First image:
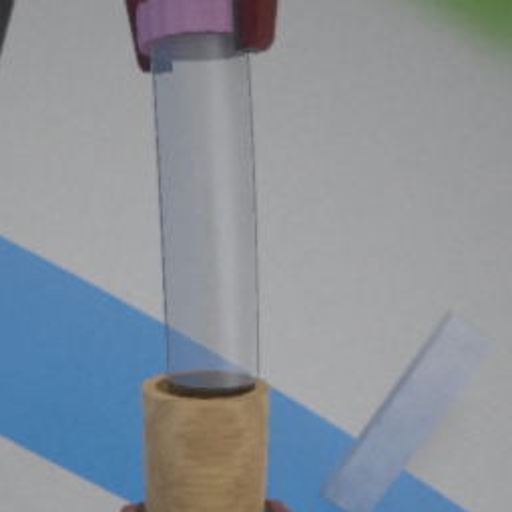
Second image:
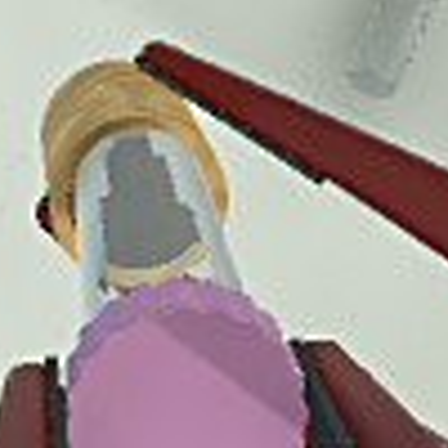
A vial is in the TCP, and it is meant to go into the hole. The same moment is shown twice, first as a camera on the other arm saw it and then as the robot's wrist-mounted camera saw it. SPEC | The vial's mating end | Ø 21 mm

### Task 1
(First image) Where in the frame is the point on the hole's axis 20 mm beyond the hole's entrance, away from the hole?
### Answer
(205, 296)
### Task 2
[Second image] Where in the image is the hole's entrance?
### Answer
(139, 203)
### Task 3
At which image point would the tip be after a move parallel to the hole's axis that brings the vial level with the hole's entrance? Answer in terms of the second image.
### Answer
(138, 188)
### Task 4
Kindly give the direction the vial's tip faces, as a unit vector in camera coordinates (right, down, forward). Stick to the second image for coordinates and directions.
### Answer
[-0.04, -0.37, 0.93]
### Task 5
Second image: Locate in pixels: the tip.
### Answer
(139, 189)
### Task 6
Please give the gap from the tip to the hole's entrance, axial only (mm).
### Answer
0.5 mm
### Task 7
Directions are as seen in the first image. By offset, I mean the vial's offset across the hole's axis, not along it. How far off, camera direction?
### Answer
1.6 mm too far from the camera.
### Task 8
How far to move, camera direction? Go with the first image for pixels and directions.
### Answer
1.6 mm toward the camera.
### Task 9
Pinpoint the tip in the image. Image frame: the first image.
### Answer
(213, 381)
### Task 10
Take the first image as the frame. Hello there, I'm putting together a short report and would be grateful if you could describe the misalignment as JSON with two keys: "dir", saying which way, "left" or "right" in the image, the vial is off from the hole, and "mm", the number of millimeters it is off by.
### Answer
{"dir": "right", "mm": 1.8}
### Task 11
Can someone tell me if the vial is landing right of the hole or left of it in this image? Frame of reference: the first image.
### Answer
It's landing right of it.
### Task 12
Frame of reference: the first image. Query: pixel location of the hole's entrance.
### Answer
(205, 384)
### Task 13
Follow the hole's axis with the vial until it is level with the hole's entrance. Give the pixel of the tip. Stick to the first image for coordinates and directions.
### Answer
(213, 383)
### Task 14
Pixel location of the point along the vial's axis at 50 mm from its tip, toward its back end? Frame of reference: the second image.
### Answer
(163, 304)
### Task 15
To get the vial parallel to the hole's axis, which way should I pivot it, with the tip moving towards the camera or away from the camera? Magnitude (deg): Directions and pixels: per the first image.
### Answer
Away, 1°
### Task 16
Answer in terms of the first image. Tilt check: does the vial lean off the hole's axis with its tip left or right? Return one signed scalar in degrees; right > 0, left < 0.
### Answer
1
